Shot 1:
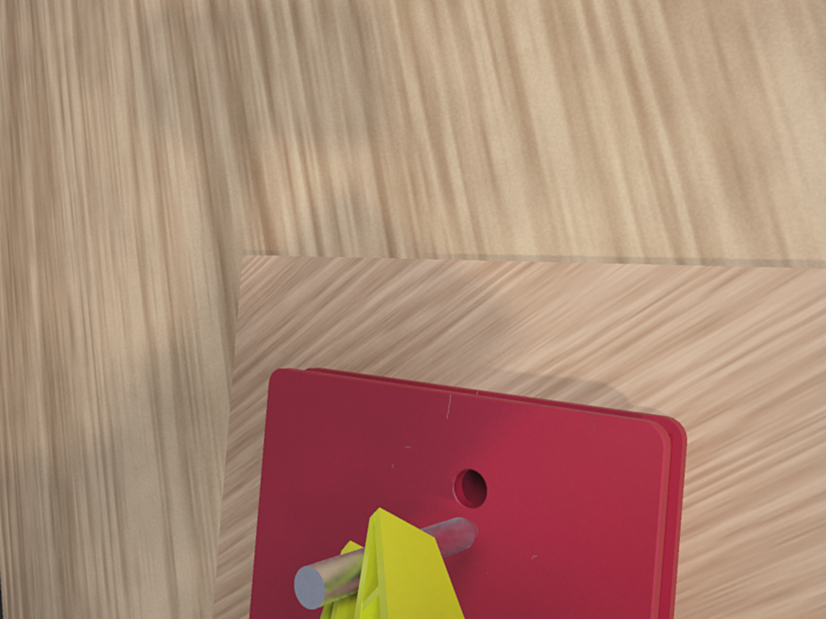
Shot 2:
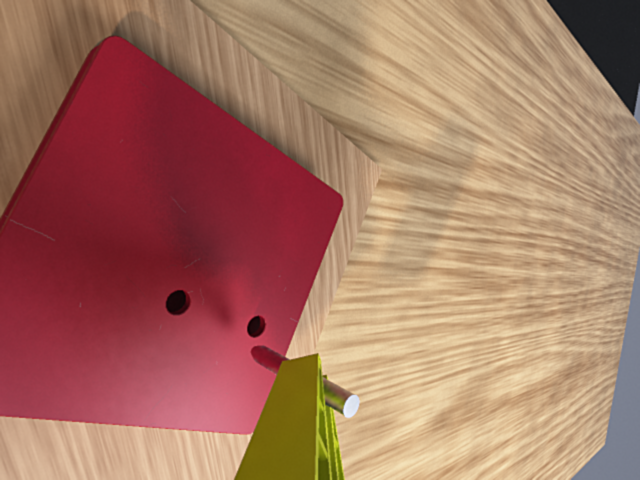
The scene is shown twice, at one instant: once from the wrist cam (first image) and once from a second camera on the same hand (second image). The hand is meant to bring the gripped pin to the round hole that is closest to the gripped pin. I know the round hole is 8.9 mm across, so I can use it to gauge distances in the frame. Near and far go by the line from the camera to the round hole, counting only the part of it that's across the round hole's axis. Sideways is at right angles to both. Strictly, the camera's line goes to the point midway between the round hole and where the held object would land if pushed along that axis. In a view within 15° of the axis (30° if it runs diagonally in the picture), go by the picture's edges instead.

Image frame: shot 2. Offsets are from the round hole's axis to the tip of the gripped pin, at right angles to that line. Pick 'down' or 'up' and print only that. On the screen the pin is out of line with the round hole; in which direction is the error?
down

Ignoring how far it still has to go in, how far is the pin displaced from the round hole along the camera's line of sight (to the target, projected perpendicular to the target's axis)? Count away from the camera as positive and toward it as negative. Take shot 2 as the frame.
-4.2 mm
